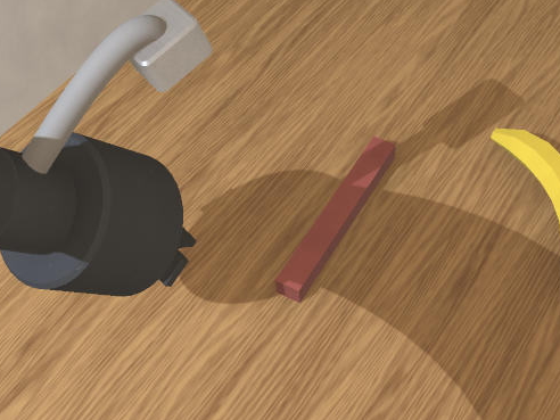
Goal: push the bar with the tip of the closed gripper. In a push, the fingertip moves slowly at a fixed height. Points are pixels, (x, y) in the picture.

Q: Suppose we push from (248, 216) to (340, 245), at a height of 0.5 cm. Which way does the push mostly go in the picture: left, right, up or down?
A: right

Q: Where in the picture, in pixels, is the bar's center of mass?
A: (339, 214)

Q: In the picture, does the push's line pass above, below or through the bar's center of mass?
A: Below it

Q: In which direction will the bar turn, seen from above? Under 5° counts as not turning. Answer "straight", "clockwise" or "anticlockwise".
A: anticlockwise
